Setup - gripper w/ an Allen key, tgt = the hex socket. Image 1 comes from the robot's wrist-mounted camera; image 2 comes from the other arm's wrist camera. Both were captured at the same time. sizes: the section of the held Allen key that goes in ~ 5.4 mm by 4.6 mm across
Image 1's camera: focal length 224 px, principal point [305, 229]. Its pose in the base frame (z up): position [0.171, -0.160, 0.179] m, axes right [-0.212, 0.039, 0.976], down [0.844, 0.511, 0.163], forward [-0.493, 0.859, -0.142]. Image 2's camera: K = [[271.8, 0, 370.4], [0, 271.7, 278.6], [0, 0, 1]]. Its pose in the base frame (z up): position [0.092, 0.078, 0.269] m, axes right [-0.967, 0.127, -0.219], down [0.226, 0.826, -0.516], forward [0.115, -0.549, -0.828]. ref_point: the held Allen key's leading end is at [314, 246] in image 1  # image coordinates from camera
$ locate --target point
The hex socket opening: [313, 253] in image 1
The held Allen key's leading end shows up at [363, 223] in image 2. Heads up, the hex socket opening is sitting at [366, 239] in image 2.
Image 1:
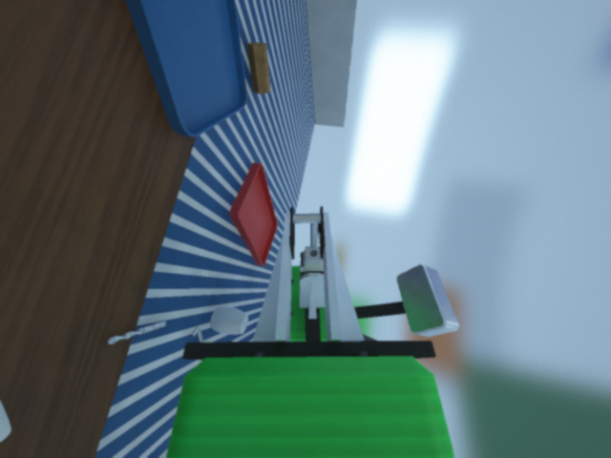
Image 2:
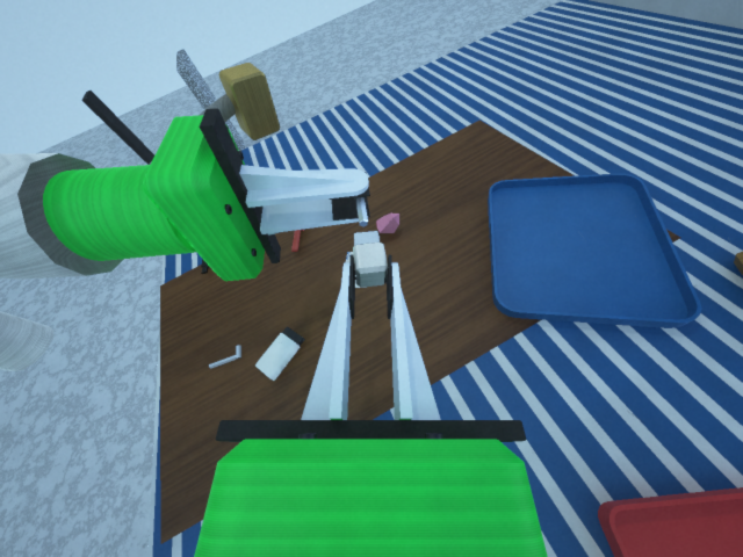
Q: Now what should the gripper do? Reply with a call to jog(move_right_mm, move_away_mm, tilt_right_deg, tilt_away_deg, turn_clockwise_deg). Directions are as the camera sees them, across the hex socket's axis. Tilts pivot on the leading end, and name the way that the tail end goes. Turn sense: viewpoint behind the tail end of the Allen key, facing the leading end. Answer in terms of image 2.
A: jog(-0.2, 0.0, 0, 0, 0)
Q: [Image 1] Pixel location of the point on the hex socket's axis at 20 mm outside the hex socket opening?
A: [314, 240]
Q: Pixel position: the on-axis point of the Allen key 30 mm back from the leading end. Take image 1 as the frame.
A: [315, 222]
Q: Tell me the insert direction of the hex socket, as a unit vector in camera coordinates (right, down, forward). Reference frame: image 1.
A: [0.01, 0.51, 0.86]
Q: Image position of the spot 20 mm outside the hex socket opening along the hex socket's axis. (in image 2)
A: [361, 211]
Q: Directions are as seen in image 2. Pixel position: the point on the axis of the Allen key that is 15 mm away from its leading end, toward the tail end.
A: [360, 204]
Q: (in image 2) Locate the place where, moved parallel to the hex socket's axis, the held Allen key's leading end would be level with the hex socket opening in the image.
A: [366, 239]
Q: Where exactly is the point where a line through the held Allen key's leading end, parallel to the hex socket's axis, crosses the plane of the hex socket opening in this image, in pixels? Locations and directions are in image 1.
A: [313, 253]
